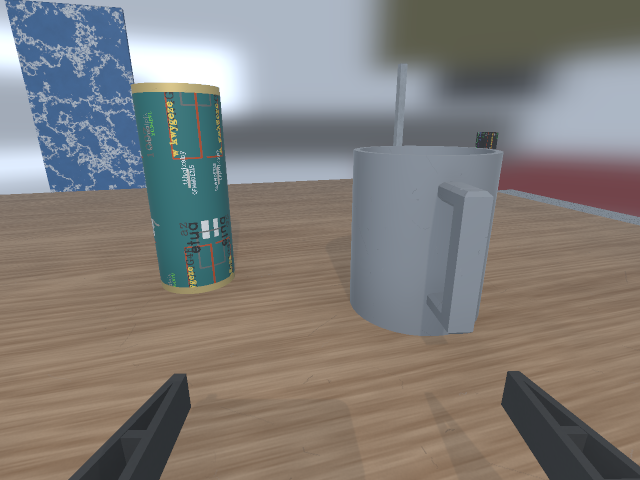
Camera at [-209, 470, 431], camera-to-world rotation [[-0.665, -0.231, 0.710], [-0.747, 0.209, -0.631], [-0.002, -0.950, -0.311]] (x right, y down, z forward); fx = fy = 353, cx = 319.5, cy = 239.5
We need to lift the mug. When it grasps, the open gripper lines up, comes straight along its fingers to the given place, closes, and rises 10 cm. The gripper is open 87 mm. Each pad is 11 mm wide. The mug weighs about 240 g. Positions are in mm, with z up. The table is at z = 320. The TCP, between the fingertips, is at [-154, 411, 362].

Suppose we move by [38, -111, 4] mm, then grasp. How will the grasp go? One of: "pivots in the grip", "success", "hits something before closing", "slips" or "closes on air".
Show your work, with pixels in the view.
Open fingertips: [359, 251] and [518, 250]
Their height above the table: 45 mm
Way in: clear.
The fingers overlap it by 41 mm from their tips.
Width at the pads: 54 mm
Once gripped, the pads press on it head-on.
Weight: about 240 g
Center of mass: [419, 244]
The pads can hold that.
Answer: success
